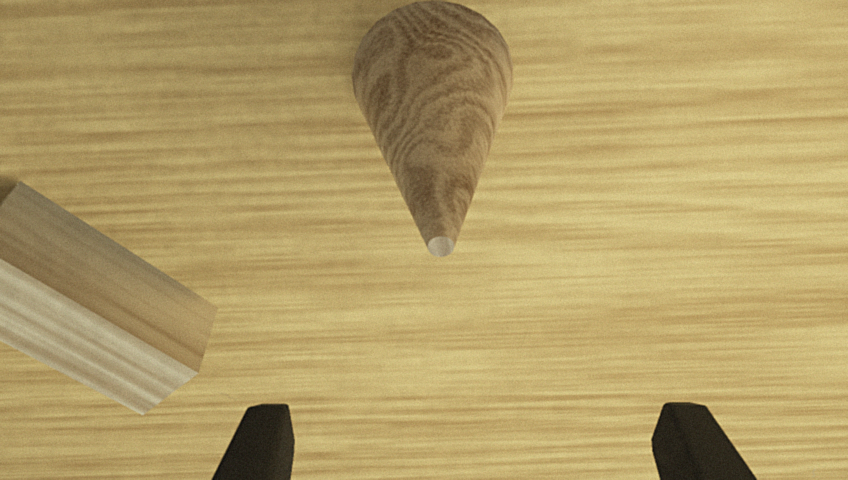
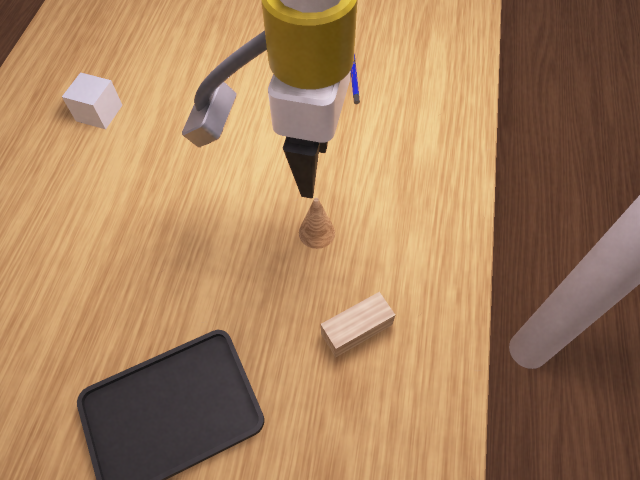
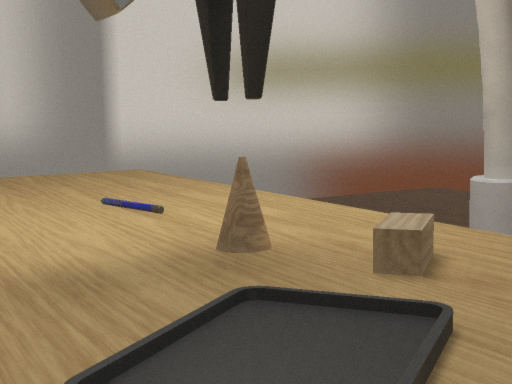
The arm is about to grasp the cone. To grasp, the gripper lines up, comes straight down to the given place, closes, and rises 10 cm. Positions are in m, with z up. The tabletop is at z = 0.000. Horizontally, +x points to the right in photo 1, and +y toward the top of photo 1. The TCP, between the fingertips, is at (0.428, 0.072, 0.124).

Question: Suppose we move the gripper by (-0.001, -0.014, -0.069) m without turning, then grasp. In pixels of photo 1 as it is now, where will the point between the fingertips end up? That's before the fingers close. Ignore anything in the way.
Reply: (447, 225)

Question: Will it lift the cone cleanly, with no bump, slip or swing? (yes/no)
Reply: no
